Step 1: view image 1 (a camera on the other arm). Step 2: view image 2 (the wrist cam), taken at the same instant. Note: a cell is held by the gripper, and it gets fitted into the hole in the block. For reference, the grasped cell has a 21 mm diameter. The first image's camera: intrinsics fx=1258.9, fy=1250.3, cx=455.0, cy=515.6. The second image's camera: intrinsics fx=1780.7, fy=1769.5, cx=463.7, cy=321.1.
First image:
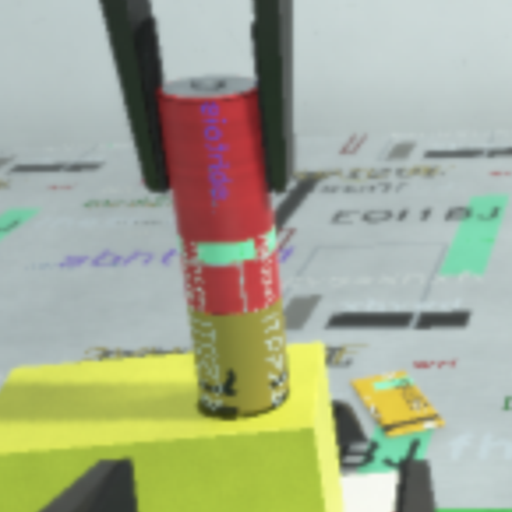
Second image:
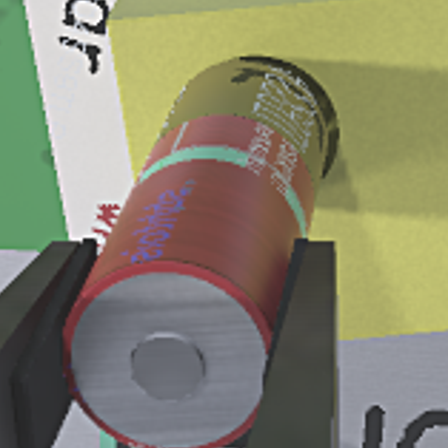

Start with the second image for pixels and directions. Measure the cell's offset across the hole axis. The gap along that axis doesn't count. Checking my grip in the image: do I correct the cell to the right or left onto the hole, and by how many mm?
Right, 1.2 mm

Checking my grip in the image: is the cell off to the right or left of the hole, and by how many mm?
Left, 1.2 mm

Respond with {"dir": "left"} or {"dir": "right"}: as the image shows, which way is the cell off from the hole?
{"dir": "left"}

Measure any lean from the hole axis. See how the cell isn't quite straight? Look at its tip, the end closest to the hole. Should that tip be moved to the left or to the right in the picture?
Left

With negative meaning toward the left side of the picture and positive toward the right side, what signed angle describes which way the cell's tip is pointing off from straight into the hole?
+3°

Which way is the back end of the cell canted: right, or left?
It's canted left.
